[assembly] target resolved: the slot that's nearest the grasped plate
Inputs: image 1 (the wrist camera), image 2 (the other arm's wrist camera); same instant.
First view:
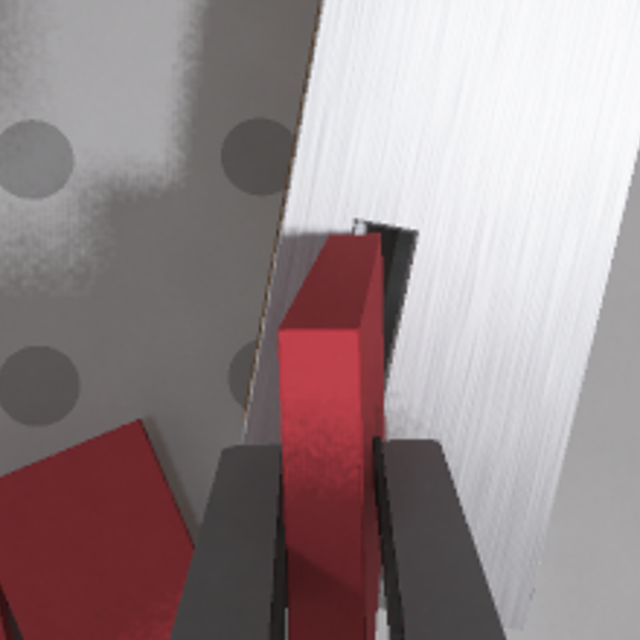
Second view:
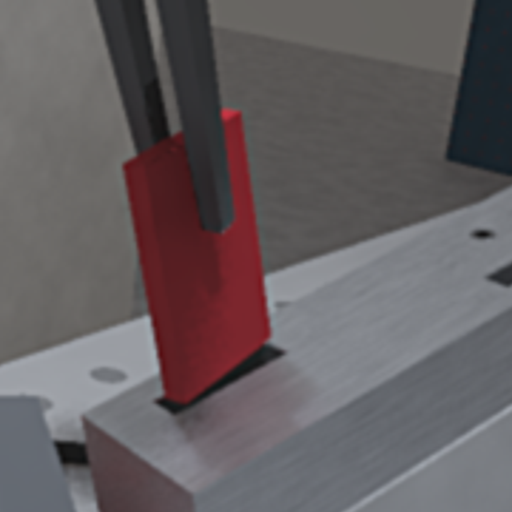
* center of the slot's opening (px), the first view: [359, 362]
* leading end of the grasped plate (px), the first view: [358, 368]
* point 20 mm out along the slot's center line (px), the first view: [364, 402]
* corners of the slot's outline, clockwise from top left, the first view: [357, 222], [414, 233], [361, 494], [305, 485]
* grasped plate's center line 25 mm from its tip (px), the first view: [348, 417]
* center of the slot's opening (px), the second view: [221, 376]
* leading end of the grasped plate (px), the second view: [219, 367]
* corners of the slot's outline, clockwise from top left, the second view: [155, 401], [265, 341], [286, 352], [174, 414]
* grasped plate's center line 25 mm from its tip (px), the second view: [206, 281]
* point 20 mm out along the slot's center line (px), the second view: [214, 311]
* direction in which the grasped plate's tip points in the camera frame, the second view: [0.20, 0.89, 0.41]
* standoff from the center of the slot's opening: 0.003 m
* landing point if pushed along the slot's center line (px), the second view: [220, 376]
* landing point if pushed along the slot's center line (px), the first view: [358, 362]
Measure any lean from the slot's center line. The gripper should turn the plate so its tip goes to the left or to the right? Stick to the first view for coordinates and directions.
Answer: So the tip goes to the left.
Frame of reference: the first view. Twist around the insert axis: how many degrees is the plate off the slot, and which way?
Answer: 12°, counterclockwise
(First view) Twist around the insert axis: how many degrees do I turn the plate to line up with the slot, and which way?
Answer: 12°, clockwise
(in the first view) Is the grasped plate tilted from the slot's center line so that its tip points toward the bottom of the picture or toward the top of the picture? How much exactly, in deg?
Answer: 1 degree down
